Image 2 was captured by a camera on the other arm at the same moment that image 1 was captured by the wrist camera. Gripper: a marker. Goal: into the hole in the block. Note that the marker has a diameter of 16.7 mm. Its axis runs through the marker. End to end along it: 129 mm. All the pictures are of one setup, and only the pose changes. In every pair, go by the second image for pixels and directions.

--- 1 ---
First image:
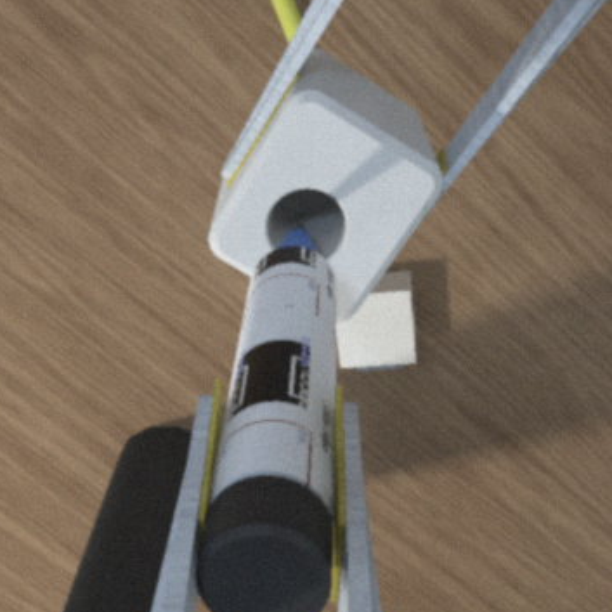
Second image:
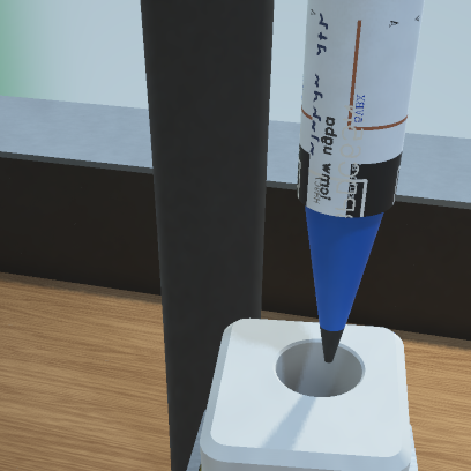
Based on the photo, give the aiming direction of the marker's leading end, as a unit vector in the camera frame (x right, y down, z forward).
[-0.03, 0.76, 0.65]

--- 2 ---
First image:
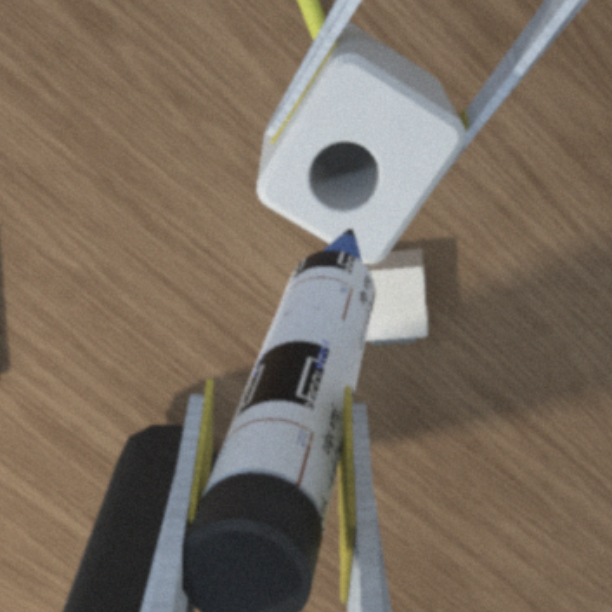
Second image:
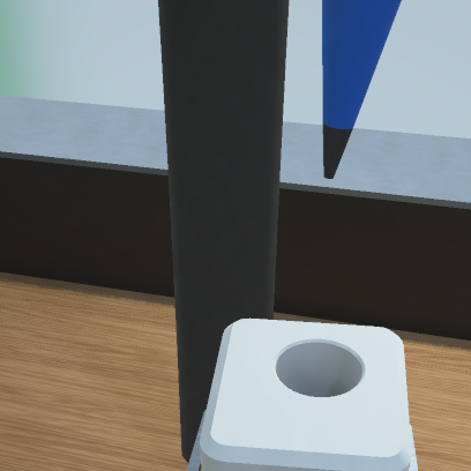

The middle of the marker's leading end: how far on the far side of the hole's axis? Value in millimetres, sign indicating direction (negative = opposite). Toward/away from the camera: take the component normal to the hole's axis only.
1

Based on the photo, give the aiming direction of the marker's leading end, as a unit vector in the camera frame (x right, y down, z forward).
[-0.13, 0.78, 0.61]

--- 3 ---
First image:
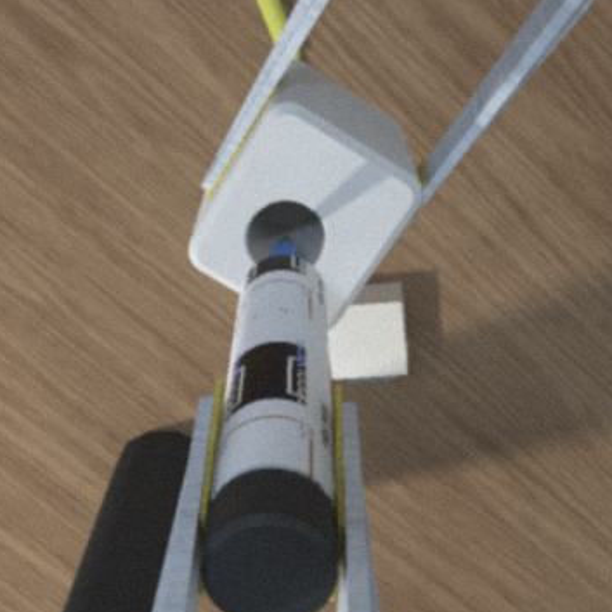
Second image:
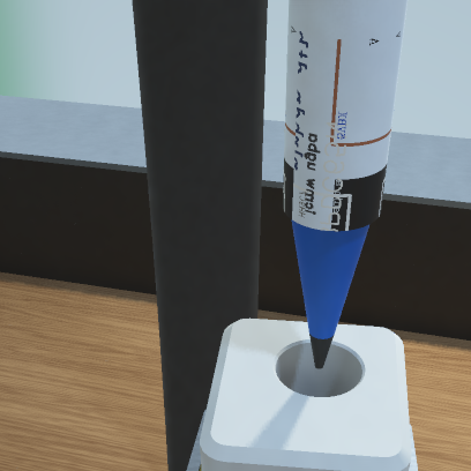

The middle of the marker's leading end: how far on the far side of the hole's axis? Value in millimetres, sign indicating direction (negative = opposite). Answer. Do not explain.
0

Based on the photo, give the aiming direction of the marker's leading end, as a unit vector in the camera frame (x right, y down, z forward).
[-0.02, 0.73, 0.68]

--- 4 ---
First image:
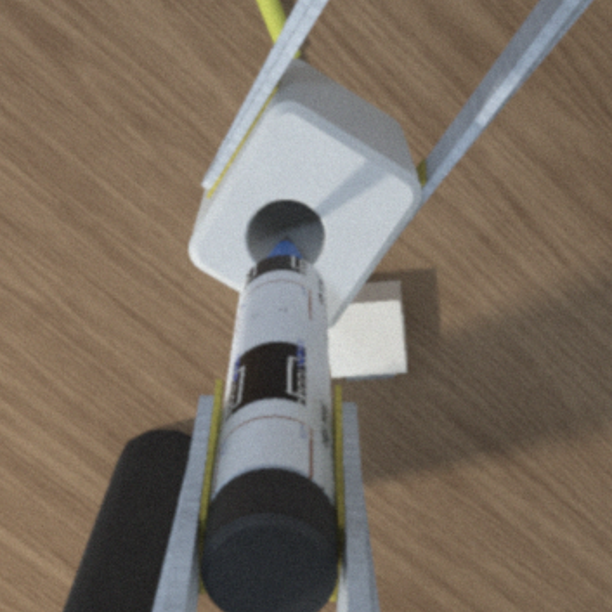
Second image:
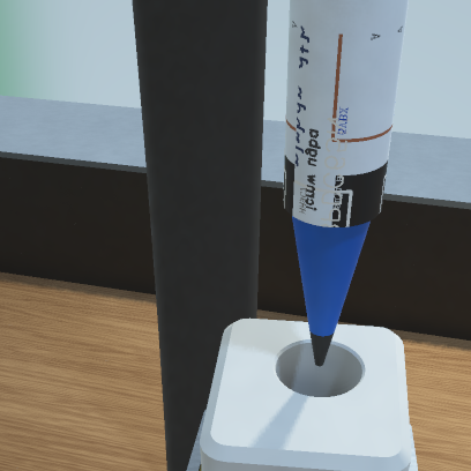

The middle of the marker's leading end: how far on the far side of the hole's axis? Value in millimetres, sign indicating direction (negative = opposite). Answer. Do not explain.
0

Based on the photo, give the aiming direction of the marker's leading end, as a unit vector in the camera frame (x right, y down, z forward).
[-0.02, 0.73, 0.68]

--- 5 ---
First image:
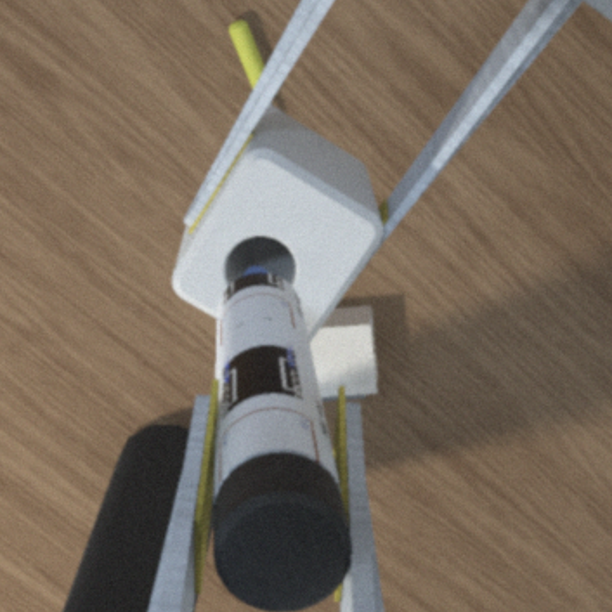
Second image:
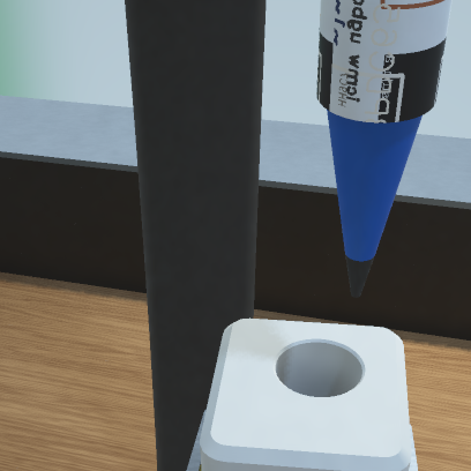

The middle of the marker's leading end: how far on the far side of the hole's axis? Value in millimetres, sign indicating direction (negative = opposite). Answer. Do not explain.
-7

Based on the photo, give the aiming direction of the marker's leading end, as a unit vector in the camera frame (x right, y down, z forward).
[0.00, 0.69, 0.73]
